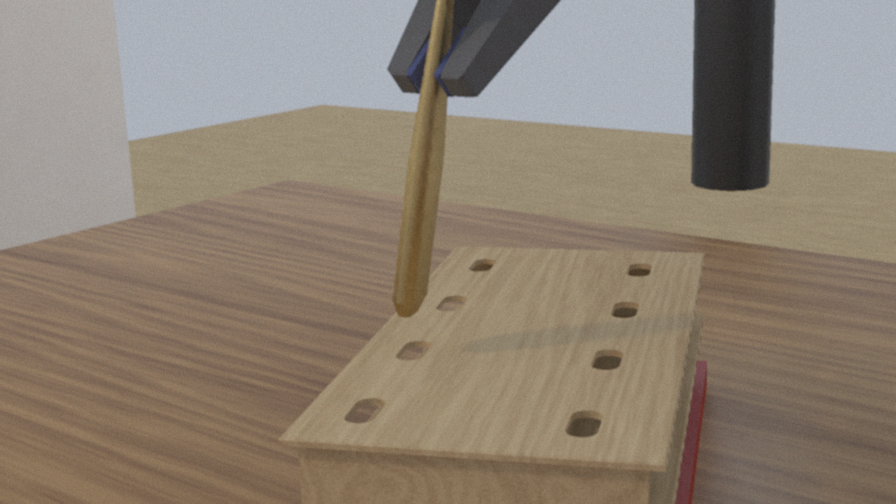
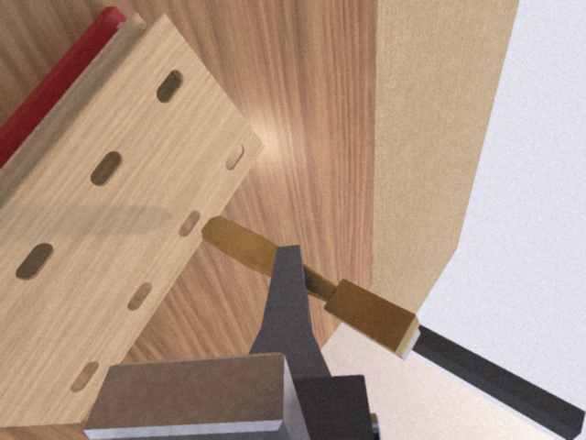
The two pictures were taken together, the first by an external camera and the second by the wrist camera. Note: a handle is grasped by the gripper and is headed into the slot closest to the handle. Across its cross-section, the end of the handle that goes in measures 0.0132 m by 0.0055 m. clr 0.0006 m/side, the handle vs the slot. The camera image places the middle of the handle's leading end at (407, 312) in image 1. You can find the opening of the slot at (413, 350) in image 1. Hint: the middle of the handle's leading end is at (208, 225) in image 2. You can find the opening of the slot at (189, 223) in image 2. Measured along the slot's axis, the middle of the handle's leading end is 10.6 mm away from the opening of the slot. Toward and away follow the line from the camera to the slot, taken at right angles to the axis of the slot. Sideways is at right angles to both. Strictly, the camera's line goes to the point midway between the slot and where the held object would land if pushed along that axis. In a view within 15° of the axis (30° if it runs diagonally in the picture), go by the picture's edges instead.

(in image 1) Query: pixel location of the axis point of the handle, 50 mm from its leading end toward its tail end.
(432, 104)

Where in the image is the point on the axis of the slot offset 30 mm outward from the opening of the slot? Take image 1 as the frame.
(408, 229)

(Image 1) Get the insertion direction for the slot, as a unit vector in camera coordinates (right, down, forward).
[0.04, 0.97, 0.25]

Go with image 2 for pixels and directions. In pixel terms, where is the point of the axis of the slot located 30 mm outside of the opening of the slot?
(232, 248)

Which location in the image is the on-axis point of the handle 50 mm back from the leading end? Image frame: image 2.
(280, 265)

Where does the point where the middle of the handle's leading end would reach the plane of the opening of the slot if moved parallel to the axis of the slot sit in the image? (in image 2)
(194, 217)

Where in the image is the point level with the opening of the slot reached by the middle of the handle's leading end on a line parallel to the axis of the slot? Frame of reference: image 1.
(409, 355)

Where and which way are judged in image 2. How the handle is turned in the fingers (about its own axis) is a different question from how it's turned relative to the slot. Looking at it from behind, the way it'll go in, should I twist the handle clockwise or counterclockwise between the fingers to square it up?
clockwise

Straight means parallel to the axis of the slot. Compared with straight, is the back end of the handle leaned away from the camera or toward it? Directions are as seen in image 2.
Toward the camera

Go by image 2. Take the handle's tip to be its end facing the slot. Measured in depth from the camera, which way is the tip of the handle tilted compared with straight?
Away from the camera

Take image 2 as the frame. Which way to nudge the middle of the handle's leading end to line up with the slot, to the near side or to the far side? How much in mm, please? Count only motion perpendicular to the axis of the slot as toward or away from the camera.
Near side, 0.2 mm

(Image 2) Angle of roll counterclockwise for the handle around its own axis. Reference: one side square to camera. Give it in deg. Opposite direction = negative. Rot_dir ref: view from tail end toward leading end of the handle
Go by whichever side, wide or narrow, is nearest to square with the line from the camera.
-10

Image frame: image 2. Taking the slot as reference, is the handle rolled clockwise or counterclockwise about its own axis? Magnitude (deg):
Clockwise, 6°

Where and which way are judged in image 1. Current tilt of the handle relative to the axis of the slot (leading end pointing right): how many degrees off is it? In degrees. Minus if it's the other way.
-9

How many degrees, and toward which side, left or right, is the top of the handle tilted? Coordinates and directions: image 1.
9 degrees, right
